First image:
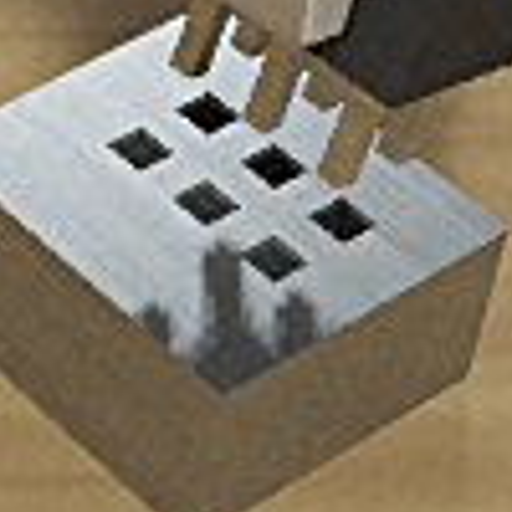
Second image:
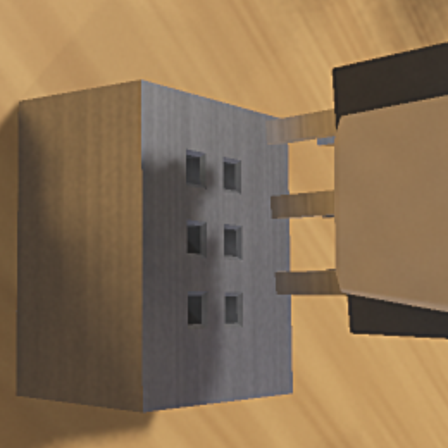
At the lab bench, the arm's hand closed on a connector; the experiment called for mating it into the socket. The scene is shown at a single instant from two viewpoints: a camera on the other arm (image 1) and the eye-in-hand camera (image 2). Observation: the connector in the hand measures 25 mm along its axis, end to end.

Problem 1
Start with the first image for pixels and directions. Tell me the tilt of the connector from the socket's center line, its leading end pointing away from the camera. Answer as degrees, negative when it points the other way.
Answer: -11

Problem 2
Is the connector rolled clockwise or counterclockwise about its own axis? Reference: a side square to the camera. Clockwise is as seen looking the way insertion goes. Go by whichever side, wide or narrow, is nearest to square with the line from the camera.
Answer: Clockwise

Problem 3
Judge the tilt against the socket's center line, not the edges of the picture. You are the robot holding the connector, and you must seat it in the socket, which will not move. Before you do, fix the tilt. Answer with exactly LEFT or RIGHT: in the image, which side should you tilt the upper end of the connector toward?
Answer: LEFT

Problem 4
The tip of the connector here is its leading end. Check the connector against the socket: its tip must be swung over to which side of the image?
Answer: Right

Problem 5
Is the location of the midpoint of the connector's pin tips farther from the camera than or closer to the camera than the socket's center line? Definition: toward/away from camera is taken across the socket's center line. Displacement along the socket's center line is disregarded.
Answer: Closer

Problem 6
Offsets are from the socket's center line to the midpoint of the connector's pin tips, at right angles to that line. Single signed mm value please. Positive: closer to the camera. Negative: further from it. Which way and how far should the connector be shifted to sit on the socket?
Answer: -2

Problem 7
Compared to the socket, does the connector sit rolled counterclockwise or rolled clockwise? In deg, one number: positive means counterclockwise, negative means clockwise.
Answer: 3

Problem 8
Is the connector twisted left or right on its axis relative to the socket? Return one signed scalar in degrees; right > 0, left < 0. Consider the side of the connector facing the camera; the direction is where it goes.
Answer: 3

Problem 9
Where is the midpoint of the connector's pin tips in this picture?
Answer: (290, 112)

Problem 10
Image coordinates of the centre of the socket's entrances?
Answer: (240, 184)

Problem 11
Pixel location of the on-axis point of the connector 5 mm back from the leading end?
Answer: (310, 61)

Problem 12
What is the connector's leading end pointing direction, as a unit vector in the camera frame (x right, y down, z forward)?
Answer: [-0.25, 0.83, 0.49]

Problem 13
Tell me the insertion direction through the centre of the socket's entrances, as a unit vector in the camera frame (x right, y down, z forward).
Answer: [-0.07, 0.77, 0.63]

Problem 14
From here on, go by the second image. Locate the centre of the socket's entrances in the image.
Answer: (215, 240)

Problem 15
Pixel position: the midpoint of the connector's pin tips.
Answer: (304, 207)

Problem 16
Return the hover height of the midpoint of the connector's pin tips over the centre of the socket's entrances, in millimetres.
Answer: 11 mm

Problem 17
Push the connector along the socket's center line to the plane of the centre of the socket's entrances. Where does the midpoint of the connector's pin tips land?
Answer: (214, 211)

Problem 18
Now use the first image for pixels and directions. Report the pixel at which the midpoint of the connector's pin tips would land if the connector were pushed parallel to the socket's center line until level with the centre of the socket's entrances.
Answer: (269, 207)

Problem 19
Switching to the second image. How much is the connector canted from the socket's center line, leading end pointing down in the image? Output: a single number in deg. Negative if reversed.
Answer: 1
